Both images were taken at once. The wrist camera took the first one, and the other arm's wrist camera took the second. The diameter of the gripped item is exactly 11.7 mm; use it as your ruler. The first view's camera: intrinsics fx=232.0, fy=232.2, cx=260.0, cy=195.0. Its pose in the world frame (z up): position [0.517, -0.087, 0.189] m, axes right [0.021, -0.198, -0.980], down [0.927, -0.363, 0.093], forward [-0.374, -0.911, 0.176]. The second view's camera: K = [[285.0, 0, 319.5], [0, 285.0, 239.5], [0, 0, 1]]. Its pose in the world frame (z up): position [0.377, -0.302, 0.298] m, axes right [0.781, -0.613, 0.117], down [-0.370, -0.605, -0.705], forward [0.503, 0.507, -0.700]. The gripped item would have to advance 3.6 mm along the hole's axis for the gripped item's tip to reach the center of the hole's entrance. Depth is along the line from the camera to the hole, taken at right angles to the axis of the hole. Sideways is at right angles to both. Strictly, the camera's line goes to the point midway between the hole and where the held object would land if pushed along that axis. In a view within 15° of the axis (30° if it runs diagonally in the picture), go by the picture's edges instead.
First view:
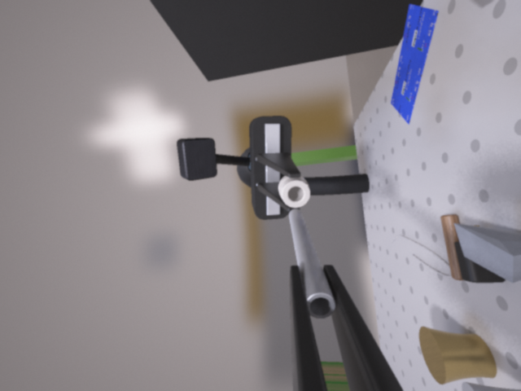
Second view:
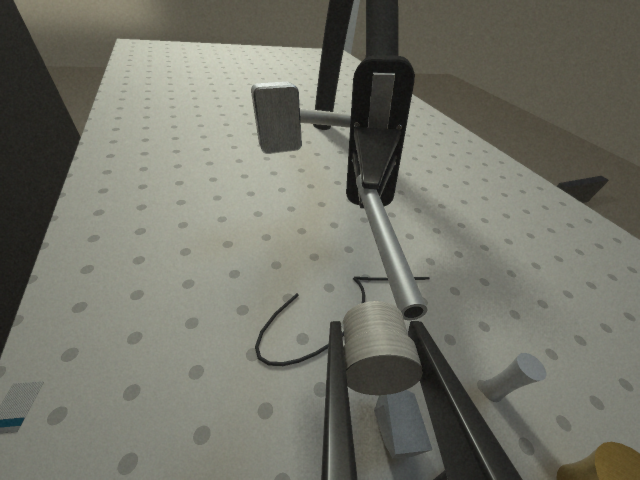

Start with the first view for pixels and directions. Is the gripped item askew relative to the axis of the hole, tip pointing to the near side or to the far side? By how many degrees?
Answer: Far side, 5 degrees

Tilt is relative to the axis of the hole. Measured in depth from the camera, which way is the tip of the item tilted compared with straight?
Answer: Away from the camera

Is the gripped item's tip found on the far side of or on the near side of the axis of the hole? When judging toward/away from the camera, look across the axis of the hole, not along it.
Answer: Far side

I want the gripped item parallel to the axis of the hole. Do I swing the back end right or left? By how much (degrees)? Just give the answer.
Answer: Right, 1 degree
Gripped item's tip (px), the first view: (295, 215)
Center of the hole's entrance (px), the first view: (296, 194)
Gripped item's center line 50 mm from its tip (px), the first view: (301, 238)
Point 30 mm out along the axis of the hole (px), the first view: (301, 205)
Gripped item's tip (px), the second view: (413, 312)
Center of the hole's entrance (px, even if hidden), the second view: (372, 320)
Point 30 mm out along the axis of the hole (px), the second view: (363, 270)
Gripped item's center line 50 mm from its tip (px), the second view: (385, 237)
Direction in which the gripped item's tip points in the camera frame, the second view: [0.07, 0.64, -0.76]
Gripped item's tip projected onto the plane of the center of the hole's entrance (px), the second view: (415, 319)
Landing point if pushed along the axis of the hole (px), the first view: (295, 213)

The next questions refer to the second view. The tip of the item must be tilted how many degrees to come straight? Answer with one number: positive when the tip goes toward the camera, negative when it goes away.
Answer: +4°

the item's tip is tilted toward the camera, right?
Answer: no

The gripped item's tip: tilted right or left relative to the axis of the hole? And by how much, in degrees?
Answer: Right, 3 degrees
